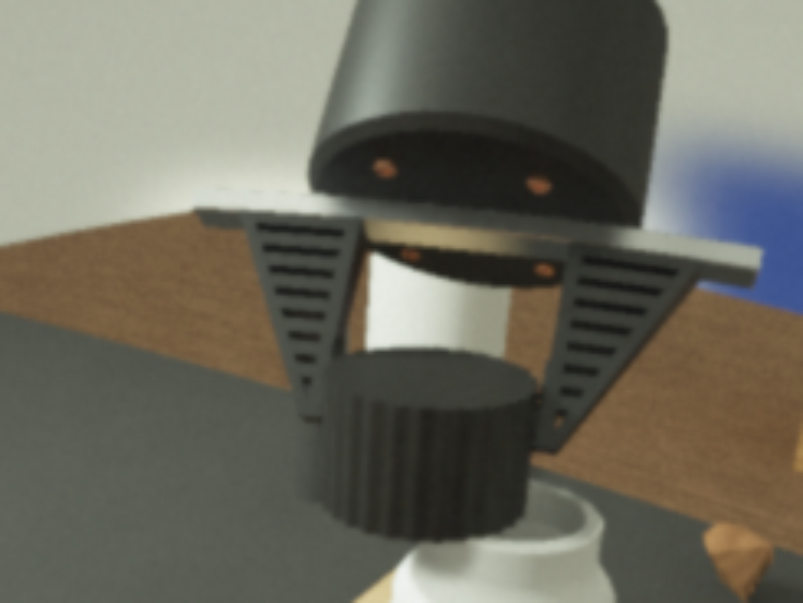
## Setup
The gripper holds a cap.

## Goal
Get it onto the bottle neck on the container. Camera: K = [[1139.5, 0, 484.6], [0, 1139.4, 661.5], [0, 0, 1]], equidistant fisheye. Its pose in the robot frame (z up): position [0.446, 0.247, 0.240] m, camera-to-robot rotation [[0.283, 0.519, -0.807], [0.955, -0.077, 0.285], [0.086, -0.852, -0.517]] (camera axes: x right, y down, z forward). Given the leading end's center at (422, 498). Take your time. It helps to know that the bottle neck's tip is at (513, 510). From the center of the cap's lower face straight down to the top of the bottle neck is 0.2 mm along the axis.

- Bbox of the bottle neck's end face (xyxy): [427, 477, 598, 548]
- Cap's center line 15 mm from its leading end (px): (427, 436)
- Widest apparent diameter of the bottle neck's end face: 172 px
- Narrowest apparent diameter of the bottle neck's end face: 68 px
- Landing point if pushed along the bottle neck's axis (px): (422, 499)
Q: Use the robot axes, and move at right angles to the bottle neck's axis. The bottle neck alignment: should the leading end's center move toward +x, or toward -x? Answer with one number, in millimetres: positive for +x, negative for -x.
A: +8.1
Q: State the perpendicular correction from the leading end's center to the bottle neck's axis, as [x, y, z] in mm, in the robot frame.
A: [8.1, 19.0, 0.0]
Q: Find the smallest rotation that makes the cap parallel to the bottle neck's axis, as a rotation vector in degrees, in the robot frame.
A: [0, 0, 0]
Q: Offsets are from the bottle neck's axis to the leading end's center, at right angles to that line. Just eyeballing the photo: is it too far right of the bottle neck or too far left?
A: It's too far left.
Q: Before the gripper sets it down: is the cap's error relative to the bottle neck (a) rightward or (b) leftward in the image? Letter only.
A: b
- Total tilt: 0 degrees
